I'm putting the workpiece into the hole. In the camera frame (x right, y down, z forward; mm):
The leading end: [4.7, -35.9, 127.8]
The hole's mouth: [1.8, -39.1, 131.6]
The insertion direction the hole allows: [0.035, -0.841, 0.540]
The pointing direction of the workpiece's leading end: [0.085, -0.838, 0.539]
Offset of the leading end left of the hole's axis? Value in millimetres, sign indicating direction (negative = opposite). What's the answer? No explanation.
-3
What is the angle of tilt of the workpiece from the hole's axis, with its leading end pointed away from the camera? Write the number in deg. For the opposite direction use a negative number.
0
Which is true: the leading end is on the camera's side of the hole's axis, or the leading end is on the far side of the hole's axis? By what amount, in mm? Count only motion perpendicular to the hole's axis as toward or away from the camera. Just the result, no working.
camera's side, 2 mm
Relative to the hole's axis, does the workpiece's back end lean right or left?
left
